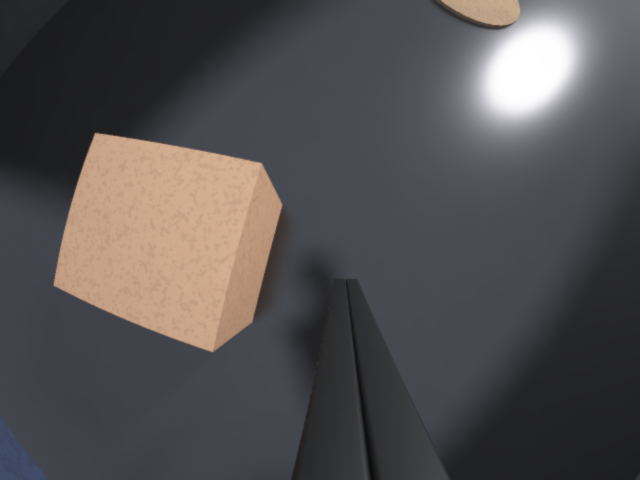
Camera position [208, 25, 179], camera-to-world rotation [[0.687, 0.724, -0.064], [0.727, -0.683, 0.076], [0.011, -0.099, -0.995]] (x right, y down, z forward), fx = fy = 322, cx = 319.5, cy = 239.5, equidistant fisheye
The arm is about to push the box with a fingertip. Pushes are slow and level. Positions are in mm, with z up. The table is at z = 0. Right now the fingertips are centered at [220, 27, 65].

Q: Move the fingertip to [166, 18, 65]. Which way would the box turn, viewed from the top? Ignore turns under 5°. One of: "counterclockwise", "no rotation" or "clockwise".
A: counterclockwise
